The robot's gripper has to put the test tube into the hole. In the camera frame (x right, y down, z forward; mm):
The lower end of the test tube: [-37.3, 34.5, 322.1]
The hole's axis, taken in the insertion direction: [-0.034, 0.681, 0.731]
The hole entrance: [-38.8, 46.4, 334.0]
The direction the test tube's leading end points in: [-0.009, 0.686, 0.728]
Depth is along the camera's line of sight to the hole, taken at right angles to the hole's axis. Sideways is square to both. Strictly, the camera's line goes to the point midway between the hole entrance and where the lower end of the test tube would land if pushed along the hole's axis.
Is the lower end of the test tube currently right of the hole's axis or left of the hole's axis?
Right
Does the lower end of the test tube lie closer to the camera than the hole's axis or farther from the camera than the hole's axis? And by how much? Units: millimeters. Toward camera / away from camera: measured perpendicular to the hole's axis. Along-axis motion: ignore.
Farther, 0.4 mm
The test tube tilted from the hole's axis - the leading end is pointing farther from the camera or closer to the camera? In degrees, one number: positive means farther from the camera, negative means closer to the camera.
-1
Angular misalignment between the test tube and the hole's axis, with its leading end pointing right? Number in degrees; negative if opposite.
+1
